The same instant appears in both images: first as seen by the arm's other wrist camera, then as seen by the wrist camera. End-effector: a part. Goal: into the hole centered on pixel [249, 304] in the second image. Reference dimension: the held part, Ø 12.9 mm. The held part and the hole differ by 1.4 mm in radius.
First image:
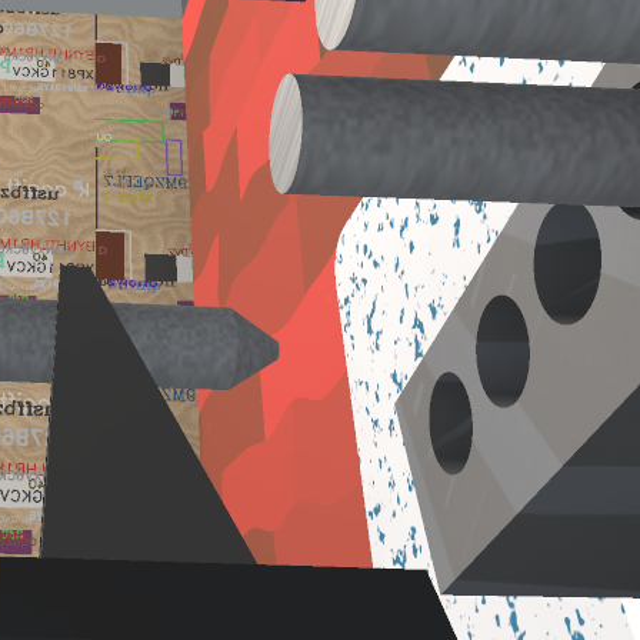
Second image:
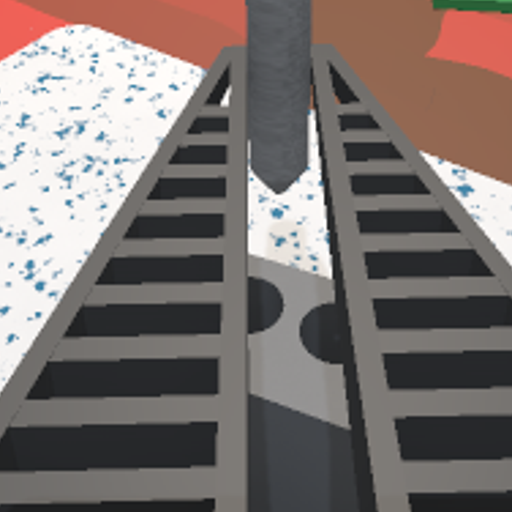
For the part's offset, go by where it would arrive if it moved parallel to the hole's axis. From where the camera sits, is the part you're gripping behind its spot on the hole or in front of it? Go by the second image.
Behind

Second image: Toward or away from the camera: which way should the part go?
Toward the camera

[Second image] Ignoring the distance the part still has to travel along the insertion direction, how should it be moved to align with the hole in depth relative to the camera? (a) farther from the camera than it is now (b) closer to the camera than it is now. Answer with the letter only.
b

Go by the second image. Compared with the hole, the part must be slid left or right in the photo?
Left

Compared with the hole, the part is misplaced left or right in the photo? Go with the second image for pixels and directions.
Right
